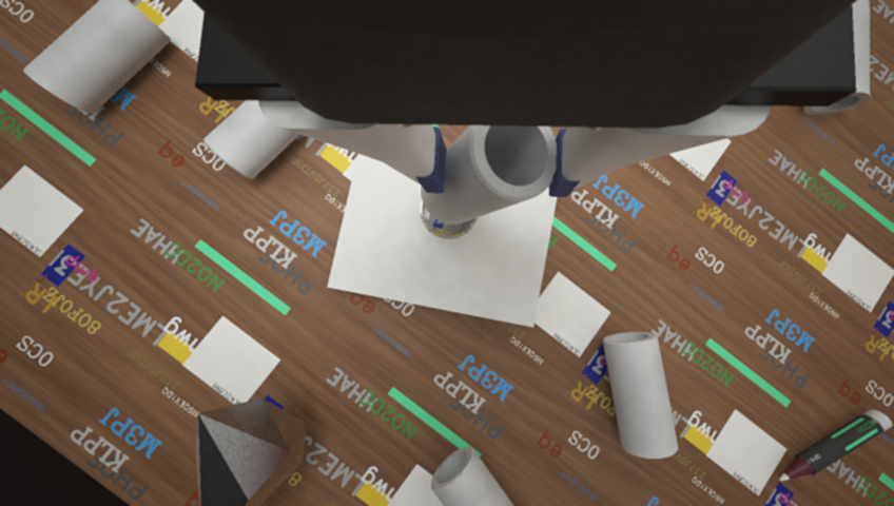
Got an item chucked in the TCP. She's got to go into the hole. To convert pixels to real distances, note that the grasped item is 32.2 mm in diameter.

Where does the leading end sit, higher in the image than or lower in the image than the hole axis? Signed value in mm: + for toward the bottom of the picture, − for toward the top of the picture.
0.5

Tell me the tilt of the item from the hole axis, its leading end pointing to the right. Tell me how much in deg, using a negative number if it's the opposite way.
-16
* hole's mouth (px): (449,208)
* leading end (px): (452,192)
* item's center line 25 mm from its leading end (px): (469,180)
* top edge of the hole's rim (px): (449,182)
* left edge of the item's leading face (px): (420,189)
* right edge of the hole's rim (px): (476,209)
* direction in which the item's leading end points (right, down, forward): [-0.34, 0.03, 0.94]
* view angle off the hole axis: 11°
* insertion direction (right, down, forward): [-0.07, 0.07, 0.99]

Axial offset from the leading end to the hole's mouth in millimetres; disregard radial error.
Hard to tell when looking along the axis: about 36 to 59 mm. A side view would settle it.
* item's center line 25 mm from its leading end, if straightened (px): (454,177)
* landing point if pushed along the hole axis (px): (449,209)
